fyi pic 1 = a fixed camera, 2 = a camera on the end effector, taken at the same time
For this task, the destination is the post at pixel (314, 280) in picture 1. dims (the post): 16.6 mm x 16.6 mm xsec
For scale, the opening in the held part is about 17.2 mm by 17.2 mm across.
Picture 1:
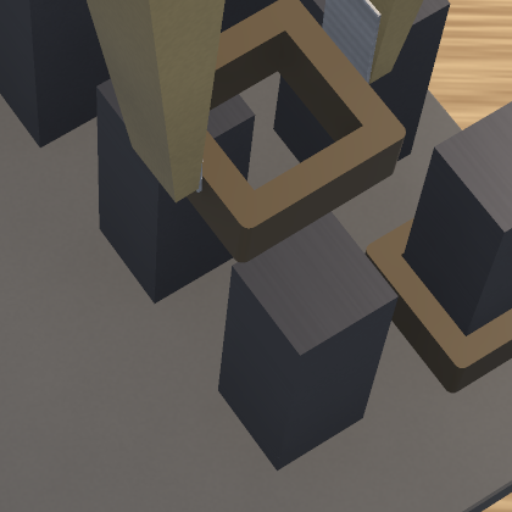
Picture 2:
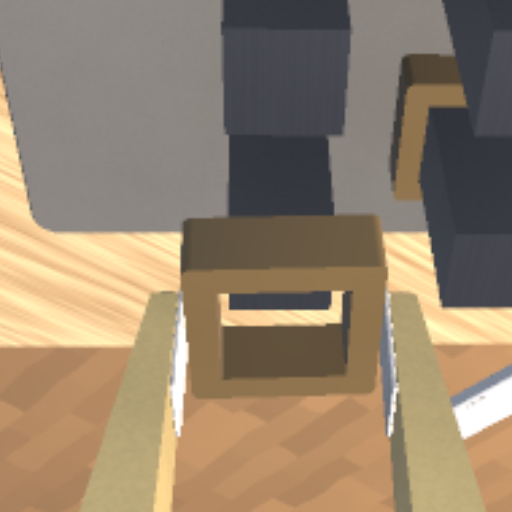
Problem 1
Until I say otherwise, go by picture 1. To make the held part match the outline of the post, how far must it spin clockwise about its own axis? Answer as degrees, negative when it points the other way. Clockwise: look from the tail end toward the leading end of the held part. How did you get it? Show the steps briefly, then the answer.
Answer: Across its leading end, its midline runs from (183, 194) to (340, 102)
Matched to the post, that would run from (182, 193) to (341, 103)
So it's rolled about 1° anticlockwise
So: 1

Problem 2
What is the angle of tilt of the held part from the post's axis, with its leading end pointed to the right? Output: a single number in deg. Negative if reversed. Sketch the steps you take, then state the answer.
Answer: Leading end at (262, 147)
10 mm back along its center line: (270, 107)
If it were straight, that would be at (268, 106)
The difference has a component of 2.1 px to the right
At about 7.8 px/mm, that's 2.1 / 7.8 = 0.3 mm
Its tail end leans asin(0.3 / 10) = 2° that way, so its leading end points to the left
So: -2

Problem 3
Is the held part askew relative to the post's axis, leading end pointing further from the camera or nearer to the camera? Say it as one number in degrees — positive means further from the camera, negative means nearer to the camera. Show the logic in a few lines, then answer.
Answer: If it were straight, the held part would be seen about 32° from end-on
It's seen about 31° from end-on
Its tail end leans 32 - 31 = 1° nearer to the camera, so its leading end points further from the camera
So: 1

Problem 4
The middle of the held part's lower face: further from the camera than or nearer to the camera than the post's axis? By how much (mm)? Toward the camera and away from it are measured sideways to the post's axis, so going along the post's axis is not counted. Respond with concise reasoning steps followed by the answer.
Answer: Picture 1: leading end at (262, 147), post at (314, 280)
Picture 2: leading end at (281, 283), post at (281, 273)
Let g be the gap along the axis, d the offset away from picture 1's camera, and s the offset to the right in picture 1
s ≈ -9.9 mm
In picture 1 it looks 16.0 mm out along the axis: 0.47 g + 0.88 d + 0.03 s = 16.0
In picture 2 it looks 1.5 mm out along the axis: 0.7 g - 0.5 d + 0.51 s = 1.5
Solving: g = 16.3 mm, d = 9.8 mm
So: further, 9.8 mm

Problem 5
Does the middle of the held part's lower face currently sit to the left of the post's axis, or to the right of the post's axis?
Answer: left
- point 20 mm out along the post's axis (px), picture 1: (329, 209)
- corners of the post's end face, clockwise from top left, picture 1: (231, 265), (329, 208), (398, 296), (300, 355)
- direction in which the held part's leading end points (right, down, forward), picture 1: [-0.01, 0.36, 0.93]
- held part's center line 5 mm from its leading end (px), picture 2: (282, 310)
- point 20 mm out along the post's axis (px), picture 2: (284, 369)
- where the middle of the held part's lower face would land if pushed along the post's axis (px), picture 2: (279, 205)
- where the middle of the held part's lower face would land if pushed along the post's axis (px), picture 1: (255, 209)

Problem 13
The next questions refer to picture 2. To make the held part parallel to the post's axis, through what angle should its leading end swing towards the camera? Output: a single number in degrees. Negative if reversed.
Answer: -1
